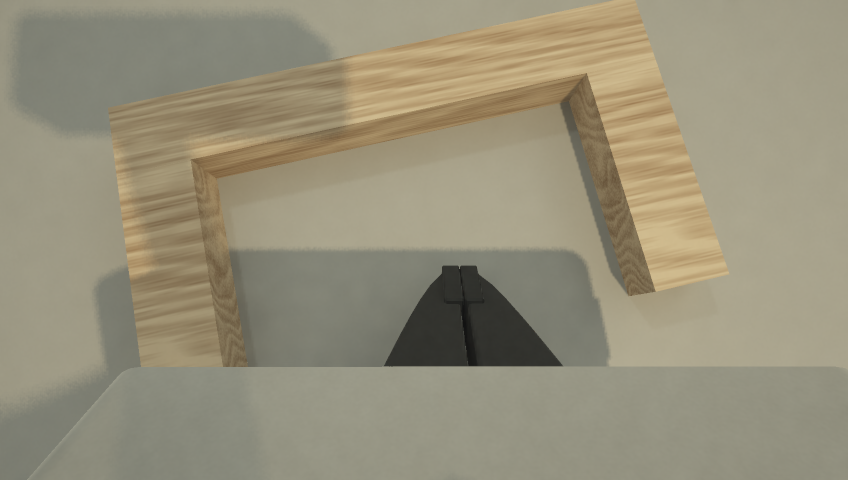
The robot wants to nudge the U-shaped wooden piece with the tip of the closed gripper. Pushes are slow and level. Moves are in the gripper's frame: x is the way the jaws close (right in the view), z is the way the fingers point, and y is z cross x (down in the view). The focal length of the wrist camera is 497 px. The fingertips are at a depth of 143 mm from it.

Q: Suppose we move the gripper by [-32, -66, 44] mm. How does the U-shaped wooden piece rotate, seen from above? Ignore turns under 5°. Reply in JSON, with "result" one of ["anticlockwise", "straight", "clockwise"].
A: {"result": "straight"}
